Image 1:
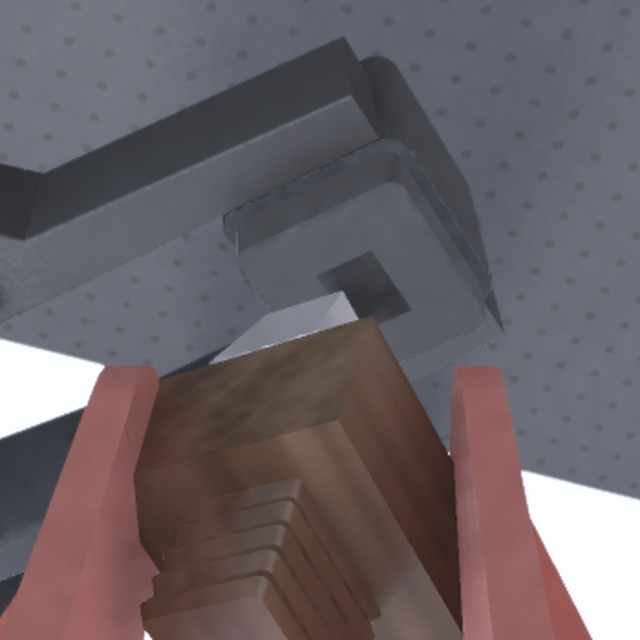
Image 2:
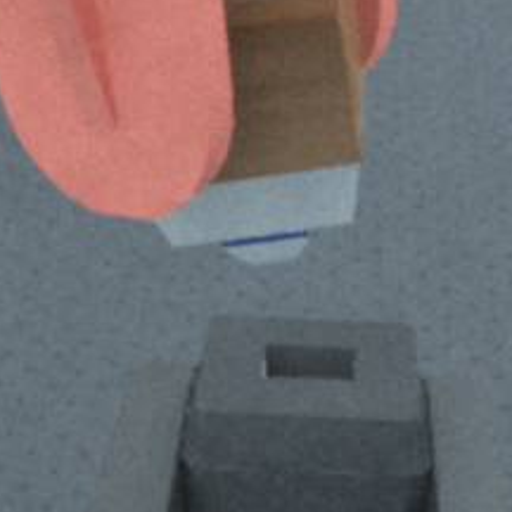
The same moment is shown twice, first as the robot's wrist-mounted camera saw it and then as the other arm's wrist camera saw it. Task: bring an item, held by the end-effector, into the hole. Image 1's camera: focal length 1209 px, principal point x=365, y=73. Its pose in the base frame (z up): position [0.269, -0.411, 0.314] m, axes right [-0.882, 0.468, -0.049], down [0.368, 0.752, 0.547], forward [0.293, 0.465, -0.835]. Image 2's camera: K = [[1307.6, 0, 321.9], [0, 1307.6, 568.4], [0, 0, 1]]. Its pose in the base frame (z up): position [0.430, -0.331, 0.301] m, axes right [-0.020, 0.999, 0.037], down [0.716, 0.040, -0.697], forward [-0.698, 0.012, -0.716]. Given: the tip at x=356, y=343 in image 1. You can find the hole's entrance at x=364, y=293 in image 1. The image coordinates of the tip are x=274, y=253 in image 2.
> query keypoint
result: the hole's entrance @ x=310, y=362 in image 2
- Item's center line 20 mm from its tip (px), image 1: x=308, y=486
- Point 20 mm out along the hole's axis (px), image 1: x=377, y=430
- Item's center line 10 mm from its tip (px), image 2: x=253, y=166
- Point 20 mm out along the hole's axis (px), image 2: x=318, y=180
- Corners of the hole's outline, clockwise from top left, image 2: x=266, y=344, x=355, y=348, x=356, y=380, x=263, y=376
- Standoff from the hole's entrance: 12 mm
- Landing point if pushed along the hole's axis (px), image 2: x=272, y=358
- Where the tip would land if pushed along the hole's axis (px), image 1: x=350, y=266
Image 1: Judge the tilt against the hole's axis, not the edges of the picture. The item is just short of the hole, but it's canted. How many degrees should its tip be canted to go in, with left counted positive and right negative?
+15°
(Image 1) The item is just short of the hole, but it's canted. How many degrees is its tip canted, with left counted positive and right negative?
-15°
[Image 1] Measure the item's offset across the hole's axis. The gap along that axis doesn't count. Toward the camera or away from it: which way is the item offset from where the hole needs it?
Toward
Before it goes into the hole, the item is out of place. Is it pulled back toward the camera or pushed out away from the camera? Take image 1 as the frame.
Pulled back
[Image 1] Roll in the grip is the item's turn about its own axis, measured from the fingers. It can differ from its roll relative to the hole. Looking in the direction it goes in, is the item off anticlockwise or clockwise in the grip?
anticlockwise
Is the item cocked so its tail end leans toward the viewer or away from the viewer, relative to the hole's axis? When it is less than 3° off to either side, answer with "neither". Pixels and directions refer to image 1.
Toward
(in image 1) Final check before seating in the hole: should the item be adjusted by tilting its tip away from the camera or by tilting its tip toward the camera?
It should be adjusted by tilting its tip 7° toward the camera.
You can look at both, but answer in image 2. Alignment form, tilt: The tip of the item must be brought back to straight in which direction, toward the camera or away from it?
The tip must be brought back 11° toward the camera.
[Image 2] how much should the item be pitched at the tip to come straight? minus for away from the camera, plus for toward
+11°
